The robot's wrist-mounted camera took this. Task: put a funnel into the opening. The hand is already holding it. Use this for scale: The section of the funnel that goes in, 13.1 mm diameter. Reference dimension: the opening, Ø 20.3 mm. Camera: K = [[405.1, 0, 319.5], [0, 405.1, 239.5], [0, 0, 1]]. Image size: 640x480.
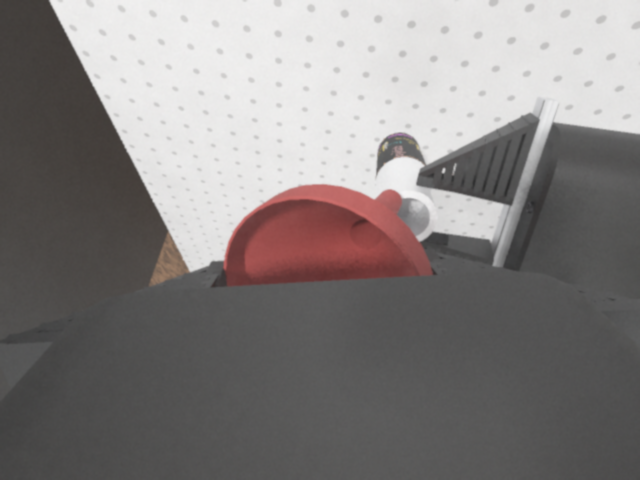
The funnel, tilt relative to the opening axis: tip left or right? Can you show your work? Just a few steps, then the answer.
Tip at [390, 200]
50 mm back along its center line: [355, 248]
If it were straight, that would be at [392, 251]
The difference has a component of 37.0 px left
At about 3.06 px/mm, that's 37.0 / 3.06 = 12.1 mm
Its back end leans asin(12.1 / 50) = 14° that way, so its tip points right
Answer: Right
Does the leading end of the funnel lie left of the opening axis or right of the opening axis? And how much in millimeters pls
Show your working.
Tip at [390, 200], opening at [407, 218]
Gap along the axis ≈ 9.7 mm
Pushed straight in, it lands at [389, 193]
Its miss has a component of 15.4 px left
Scale that way ≈ 2.21 px/mm
Offset = 15.4 / 2.21 = 7.0 mm
Answer: Left, 7.0 mm
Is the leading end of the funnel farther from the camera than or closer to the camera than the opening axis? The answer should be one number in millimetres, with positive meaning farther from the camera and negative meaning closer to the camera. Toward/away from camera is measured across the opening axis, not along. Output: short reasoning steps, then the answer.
Tip at [390, 200], opening at [407, 218]
Gap along the axis ≈ 9.7 mm
Pushed straight in, it lands at [389, 193]
Its miss has a component of 26.5 px closer to the camera
Scale that way ≈ 2.03 px/mm
Offset = 26.5 / 2.03 = 13.1 mm
Answer: -13.1
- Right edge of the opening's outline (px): [430, 215]
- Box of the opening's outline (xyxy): [385, 197, 430, 237]
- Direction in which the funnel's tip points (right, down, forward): [0.38, -0.40, 0.83]
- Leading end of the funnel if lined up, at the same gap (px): [408, 226]
